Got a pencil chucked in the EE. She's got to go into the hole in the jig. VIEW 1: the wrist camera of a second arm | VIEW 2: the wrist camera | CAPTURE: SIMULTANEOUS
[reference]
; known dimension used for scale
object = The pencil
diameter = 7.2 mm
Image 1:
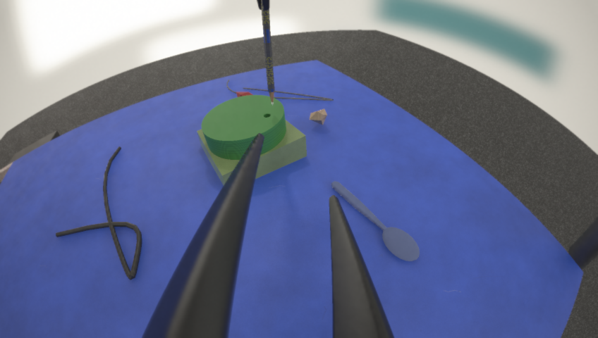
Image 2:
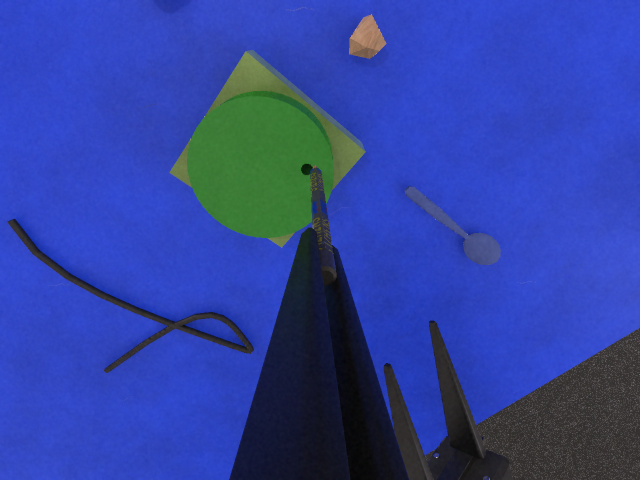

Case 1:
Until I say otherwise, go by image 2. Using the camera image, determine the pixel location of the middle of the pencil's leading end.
[314, 165]

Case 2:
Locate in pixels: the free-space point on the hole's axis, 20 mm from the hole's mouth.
[305, 180]

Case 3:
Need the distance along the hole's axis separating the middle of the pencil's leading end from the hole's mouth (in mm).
10

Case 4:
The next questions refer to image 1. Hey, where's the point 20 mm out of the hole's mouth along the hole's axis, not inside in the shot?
[264, 99]

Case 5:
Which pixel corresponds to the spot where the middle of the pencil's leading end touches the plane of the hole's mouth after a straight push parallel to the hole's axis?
[273, 112]

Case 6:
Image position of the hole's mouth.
[267, 115]

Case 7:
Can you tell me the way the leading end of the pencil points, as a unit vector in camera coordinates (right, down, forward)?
[0.02, 0.73, 0.68]

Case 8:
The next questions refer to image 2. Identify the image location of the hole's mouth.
[306, 169]

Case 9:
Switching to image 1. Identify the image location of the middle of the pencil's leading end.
[272, 105]

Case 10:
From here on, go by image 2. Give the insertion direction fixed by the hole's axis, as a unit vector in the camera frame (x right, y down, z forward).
[0.00, -0.49, 0.87]

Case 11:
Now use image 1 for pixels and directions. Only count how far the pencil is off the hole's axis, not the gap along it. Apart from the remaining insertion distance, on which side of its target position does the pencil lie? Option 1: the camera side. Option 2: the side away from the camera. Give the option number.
2

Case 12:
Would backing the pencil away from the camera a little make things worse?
Yes

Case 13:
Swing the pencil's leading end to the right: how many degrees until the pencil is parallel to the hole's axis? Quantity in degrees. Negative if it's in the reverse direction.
3

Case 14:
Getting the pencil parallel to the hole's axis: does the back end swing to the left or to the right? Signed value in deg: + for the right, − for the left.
-3

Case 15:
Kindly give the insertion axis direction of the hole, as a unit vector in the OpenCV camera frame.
[0.07, 0.71, 0.70]

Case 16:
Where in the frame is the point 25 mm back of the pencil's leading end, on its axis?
[270, 84]

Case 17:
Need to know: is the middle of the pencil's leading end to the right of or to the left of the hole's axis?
Right

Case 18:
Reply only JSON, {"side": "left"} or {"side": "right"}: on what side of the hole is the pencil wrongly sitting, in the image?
{"side": "right"}

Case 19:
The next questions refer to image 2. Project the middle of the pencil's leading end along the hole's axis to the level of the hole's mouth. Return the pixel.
[315, 160]

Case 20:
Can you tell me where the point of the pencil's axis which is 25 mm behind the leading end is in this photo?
[316, 177]

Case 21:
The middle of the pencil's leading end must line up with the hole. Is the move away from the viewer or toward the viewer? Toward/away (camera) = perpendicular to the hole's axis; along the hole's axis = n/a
Away

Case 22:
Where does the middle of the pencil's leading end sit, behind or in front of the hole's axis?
In front
